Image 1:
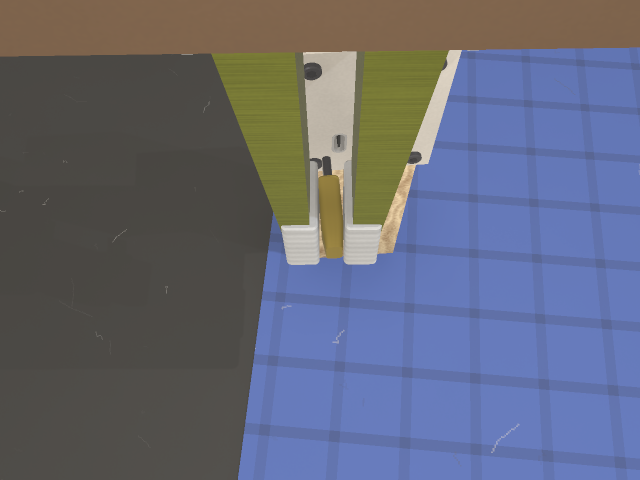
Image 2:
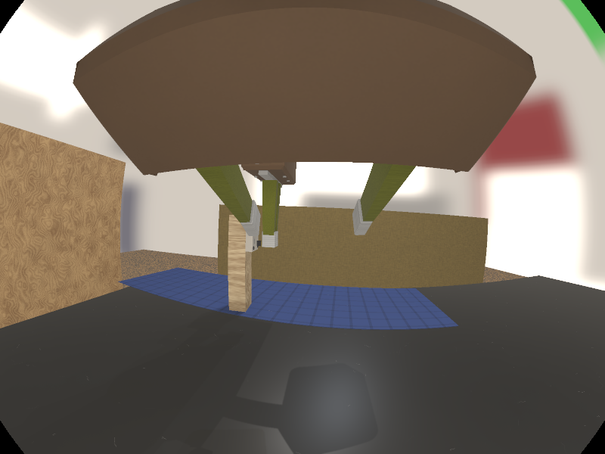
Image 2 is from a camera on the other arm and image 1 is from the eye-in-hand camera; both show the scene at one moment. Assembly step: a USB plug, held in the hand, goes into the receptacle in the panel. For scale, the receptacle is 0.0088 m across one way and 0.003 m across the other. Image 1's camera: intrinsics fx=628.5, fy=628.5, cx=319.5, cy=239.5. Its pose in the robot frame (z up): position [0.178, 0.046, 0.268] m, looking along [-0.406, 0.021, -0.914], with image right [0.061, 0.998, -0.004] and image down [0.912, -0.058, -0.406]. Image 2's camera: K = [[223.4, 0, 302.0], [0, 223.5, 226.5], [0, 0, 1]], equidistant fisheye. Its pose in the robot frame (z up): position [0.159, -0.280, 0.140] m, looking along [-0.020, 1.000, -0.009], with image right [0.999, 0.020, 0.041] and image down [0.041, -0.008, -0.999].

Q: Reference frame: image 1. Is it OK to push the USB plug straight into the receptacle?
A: Not yet. Move the USB plug 4.3 mm to the right and 2.1 mm toward the viewer. Then slide it straight in.
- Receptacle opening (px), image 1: (339,143)
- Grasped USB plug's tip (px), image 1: (326,162)
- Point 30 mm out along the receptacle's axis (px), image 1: (348,237)
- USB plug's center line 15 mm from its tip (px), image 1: (330,209)
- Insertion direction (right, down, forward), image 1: [-0.07, -0.91, 0.41]
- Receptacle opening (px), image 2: (254,241)
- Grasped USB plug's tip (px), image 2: (256,243)
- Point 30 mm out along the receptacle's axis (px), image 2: (273,242)
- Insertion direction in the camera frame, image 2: [-1.00, -0.04, 0.01]
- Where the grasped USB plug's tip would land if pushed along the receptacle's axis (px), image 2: (253,242)
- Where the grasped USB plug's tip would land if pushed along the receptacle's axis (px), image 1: (325,148)
